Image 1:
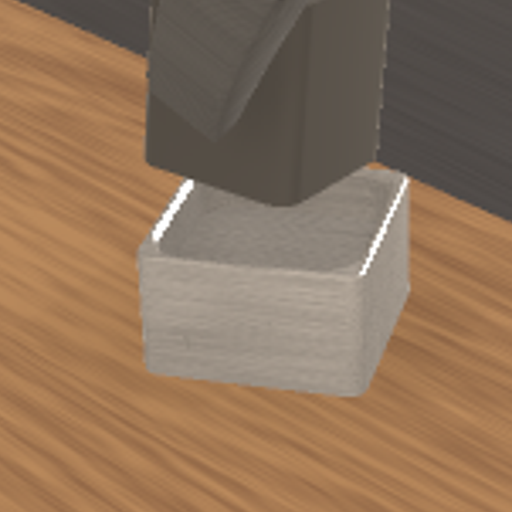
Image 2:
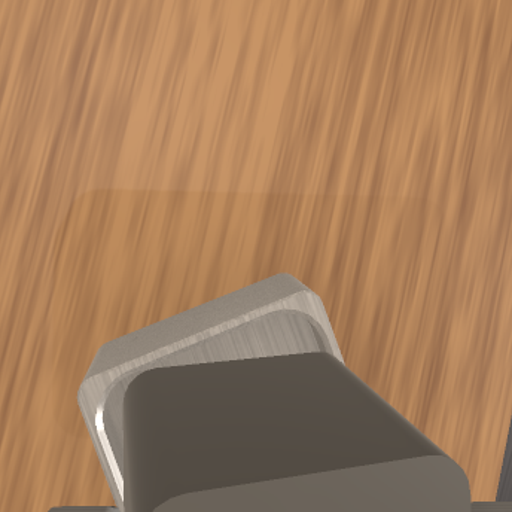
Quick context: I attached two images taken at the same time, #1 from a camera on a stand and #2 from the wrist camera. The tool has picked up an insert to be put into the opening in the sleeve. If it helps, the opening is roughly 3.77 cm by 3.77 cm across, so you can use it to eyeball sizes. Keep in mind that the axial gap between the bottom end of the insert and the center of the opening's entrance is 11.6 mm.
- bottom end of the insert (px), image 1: (260, 157)
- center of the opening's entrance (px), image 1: (275, 212)
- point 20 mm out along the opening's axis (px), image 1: (271, 115)
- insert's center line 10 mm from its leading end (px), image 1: (263, 106)
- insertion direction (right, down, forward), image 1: [0.08, 0.88, 0.47]
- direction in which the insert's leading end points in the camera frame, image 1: [-0.02, 0.90, 0.43]
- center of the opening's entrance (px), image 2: (242, 453)
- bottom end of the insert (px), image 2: (240, 472)
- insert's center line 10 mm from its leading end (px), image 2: (255, 505)
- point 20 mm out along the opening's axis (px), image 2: (256, 510)
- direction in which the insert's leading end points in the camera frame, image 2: [-0.30, 0.00, 0.96]
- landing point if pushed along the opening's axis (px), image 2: (234, 442)
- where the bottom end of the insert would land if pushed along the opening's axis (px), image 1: (263, 213)

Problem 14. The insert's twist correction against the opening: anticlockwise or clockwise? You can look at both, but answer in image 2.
The twist correction is anticlockwise.

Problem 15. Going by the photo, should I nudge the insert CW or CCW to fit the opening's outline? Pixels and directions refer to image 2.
Nudge it 19° CCW.

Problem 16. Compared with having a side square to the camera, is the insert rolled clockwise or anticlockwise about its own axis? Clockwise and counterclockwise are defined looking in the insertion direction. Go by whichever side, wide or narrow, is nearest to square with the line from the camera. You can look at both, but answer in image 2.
clockwise

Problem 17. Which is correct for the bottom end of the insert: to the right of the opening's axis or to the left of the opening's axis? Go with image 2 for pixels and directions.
left

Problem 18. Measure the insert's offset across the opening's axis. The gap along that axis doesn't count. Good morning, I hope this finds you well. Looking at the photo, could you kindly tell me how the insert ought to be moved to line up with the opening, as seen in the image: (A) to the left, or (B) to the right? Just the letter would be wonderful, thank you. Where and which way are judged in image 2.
B

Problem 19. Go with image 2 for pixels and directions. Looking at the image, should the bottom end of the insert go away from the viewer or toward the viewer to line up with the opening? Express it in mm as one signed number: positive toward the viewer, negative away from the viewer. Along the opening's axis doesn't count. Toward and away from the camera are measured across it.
-2.0

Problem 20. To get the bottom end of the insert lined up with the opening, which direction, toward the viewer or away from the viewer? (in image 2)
away

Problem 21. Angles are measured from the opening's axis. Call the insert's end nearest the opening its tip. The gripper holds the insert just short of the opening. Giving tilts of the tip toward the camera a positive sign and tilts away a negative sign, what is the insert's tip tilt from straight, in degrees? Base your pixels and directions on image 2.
+4°

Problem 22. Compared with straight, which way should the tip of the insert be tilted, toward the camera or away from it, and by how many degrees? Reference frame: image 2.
Away from the camera, 4°

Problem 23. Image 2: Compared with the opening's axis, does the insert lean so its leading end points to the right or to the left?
left

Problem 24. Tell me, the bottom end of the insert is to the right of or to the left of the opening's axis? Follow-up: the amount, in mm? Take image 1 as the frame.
2.2 mm left

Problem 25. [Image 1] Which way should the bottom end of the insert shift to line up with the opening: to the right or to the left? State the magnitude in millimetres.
2.2 mm right
